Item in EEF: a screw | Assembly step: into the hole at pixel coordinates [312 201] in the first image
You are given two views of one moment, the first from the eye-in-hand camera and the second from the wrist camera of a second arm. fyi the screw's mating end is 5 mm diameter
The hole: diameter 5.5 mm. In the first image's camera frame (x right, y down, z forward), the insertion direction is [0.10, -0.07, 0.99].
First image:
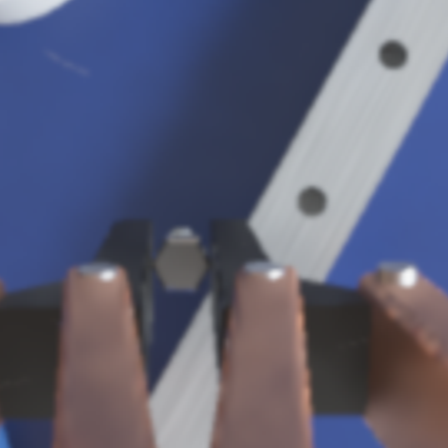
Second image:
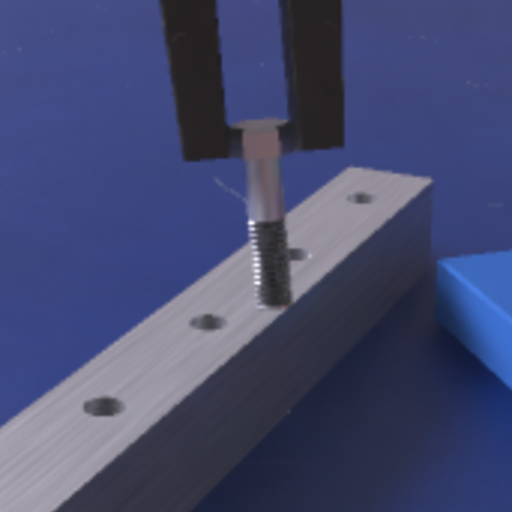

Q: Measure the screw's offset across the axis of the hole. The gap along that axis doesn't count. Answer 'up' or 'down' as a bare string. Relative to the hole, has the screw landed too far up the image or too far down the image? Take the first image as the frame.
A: down

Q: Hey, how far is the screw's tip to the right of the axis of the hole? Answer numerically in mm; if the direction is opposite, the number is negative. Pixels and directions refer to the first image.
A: -22

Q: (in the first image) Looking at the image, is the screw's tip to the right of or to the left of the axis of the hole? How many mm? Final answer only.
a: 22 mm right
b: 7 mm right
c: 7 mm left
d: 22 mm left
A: d

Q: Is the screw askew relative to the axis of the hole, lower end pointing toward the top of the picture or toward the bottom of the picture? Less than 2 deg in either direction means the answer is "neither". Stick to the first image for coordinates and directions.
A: up

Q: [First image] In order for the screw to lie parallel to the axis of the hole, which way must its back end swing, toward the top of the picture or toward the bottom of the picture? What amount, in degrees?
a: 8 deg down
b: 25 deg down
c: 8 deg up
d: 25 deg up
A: c
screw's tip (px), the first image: [180, 242]
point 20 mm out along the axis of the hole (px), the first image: [315, 197]
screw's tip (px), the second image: [274, 305]
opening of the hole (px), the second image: [104, 406]
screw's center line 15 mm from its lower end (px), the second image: [265, 192]
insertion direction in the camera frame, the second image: [-0.04, 0.97, 0.26]
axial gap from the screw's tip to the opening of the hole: 11 mm
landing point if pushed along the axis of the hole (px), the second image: [273, 379]
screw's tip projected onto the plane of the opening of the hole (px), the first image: [185, 242]

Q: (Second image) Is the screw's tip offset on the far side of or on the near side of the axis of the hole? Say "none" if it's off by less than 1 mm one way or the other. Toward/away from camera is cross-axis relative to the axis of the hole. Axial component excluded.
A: far side

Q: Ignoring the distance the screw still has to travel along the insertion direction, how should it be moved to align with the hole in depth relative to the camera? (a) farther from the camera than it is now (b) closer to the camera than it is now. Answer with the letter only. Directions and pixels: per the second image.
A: b

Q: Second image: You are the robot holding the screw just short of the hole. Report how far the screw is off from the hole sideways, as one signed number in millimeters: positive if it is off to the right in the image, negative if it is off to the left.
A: +22 mm

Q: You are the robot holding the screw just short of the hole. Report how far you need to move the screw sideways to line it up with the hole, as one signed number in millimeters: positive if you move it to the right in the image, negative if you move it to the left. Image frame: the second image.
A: -22 mm
